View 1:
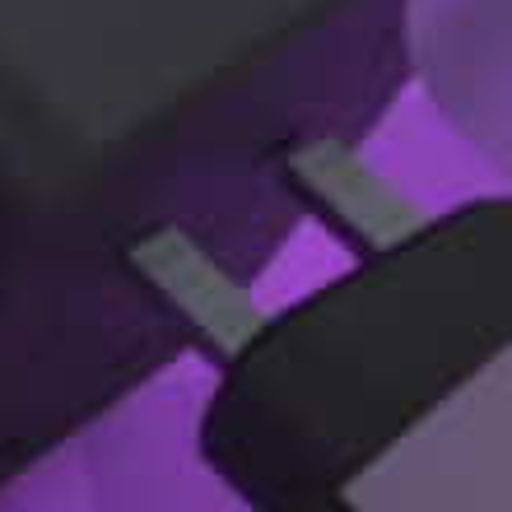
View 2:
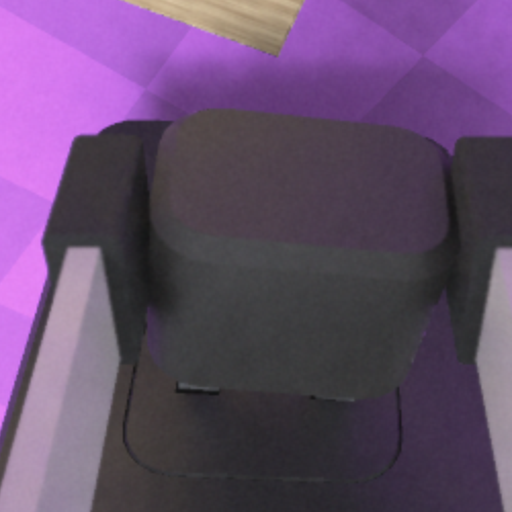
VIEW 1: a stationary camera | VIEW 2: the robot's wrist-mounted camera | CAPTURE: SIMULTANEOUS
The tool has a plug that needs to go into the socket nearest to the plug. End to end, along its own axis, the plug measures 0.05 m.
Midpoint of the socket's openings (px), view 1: [209, 196]
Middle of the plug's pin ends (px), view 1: [221, 201]
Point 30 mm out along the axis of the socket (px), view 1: [417, 394]
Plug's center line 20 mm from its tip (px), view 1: [355, 330]
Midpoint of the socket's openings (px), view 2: [265, 385]
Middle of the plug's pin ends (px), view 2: [267, 385]
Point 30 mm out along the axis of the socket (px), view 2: [269, 256]
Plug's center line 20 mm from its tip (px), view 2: [282, 315]
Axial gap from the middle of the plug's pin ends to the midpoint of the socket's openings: 2 mm
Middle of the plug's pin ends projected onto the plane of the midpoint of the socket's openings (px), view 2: [267, 391]
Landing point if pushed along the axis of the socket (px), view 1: [211, 191]
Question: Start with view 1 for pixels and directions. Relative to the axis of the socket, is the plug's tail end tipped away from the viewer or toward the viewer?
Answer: Toward
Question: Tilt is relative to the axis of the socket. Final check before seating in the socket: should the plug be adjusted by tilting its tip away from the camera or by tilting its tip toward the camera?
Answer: It should be adjusted by tilting its tip 8° toward the camera.
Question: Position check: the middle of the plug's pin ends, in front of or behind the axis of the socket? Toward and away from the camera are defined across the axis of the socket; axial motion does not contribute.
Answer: In front
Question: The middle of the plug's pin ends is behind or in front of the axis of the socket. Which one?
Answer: In front
